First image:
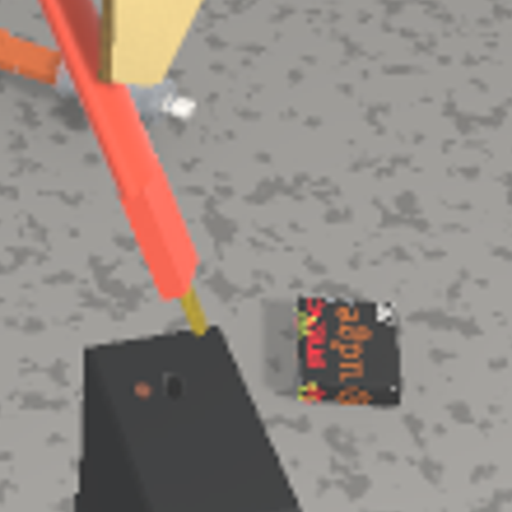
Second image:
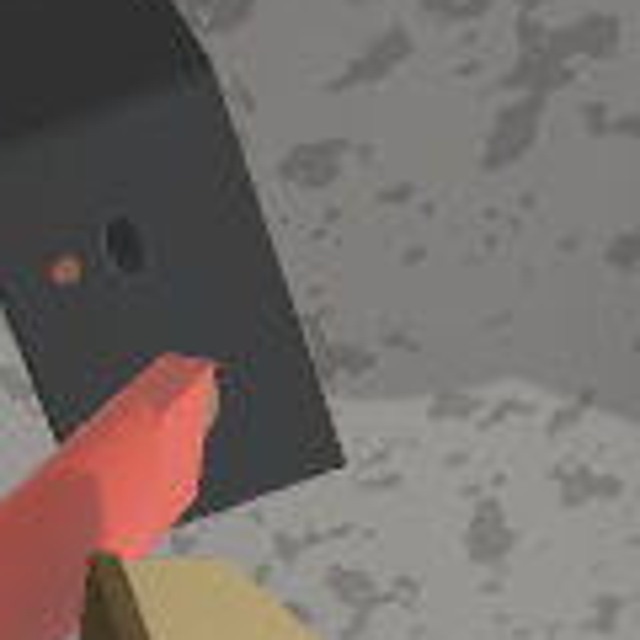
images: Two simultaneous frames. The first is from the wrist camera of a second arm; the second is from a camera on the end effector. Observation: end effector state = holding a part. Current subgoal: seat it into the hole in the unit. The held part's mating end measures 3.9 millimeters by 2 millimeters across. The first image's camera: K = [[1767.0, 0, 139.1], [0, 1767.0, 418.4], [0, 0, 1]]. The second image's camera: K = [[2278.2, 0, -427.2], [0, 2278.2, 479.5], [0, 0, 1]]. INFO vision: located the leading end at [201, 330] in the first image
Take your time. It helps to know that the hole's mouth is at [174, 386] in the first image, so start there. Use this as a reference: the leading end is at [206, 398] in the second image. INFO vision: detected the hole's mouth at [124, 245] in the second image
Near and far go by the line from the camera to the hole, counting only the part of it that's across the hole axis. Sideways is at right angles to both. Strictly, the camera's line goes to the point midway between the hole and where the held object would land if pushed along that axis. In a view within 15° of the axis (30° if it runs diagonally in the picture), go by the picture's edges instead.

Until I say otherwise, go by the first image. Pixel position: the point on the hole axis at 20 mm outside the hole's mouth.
[185, 273]
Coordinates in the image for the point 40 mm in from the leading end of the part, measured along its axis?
[79, 33]
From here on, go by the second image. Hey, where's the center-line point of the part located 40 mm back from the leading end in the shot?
[29, 580]
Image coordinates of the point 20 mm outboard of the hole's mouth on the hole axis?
[186, 378]
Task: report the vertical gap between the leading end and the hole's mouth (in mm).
14.8 mm
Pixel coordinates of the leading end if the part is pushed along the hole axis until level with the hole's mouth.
[159, 299]
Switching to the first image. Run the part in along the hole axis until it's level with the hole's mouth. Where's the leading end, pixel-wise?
[192, 412]
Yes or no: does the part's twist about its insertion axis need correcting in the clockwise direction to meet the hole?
No
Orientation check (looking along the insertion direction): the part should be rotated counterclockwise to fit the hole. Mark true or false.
True
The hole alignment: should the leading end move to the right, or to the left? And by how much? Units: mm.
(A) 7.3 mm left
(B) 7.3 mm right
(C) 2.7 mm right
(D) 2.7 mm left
D
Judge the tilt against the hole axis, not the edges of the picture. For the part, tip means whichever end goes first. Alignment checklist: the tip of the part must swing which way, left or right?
left
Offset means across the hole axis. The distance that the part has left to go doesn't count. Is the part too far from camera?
No
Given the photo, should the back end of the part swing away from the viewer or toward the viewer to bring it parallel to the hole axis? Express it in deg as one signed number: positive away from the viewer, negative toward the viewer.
-15
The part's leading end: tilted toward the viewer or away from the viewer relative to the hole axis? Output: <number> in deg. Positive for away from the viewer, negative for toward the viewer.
-15
